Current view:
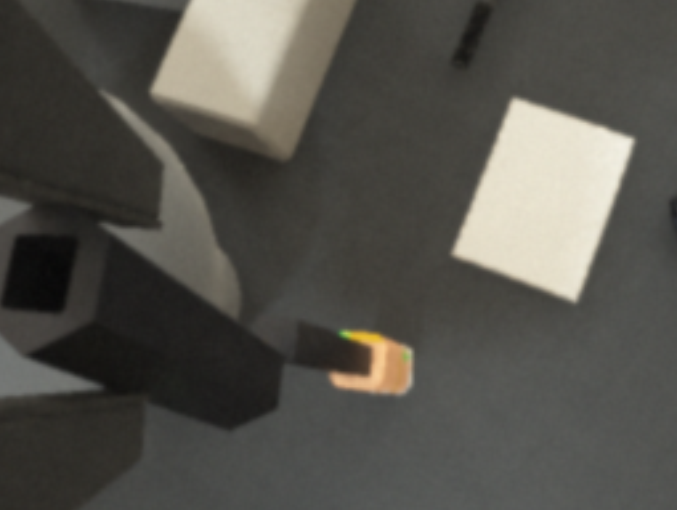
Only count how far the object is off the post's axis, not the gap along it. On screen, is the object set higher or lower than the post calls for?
lower
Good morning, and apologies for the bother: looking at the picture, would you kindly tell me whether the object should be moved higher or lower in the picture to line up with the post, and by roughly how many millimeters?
Higher, by 7 mm
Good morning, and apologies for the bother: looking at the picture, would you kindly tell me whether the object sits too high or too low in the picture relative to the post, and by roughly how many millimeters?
Too low, by 7 mm
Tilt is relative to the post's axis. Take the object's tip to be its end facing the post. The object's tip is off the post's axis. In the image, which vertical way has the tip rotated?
Down
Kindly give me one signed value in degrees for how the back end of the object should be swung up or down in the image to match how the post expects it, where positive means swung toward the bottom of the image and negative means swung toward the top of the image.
+8°
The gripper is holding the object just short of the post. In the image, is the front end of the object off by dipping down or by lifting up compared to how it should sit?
down
